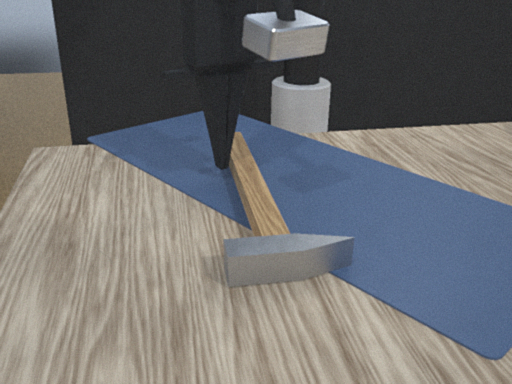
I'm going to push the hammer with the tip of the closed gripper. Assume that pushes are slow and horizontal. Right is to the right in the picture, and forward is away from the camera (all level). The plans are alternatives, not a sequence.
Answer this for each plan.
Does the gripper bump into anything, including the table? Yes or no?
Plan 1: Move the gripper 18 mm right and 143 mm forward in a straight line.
Yes
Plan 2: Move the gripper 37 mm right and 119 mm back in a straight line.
Yes
